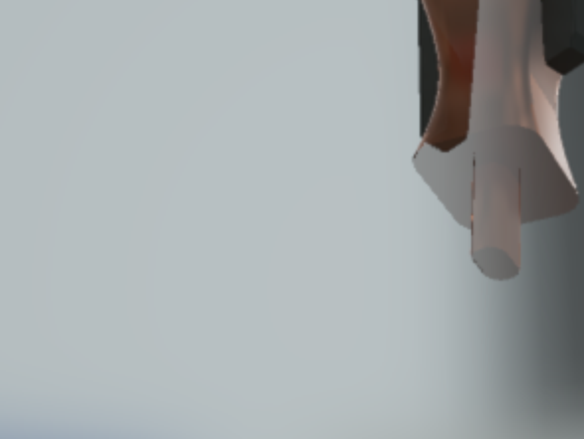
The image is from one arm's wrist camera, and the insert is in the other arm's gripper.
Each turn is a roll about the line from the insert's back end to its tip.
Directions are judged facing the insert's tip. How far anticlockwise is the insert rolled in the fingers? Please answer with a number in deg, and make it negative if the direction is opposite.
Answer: -24
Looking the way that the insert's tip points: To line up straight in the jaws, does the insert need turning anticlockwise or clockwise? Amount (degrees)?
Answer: Clockwise, 24°
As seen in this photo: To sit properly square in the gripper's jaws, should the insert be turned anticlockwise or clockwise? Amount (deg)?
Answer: Anticlockwise, 24°
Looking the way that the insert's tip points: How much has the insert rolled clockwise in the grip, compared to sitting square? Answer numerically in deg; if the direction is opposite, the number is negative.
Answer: -24
